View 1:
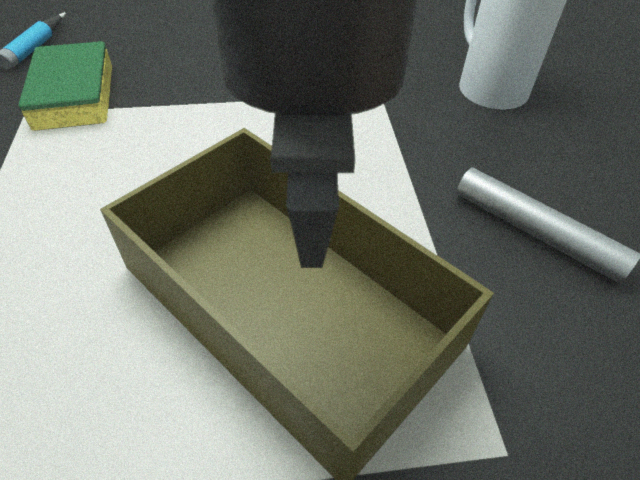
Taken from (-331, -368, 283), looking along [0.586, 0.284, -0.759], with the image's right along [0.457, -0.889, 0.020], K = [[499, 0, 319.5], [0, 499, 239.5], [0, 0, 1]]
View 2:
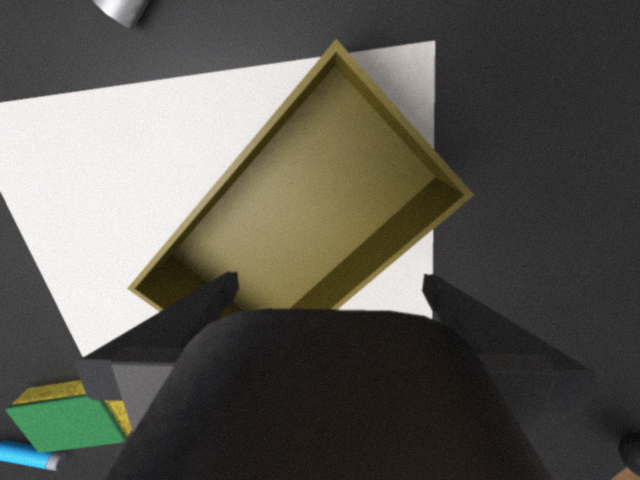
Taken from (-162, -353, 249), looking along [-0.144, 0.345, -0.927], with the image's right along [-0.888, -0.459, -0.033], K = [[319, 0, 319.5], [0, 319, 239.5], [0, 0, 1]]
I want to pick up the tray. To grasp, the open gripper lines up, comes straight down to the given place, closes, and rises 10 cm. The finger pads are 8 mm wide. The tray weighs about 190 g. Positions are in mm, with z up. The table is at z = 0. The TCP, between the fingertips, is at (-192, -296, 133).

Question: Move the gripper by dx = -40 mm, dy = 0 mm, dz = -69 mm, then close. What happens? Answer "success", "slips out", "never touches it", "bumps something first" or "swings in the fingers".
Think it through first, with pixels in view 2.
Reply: Open fingertips: (326, 252) and (446, 254)
Their height above the table: 64 mm
Way in: clear.
Between the pads: nothing. They close 4 mm short of it.
Answer: never touches it
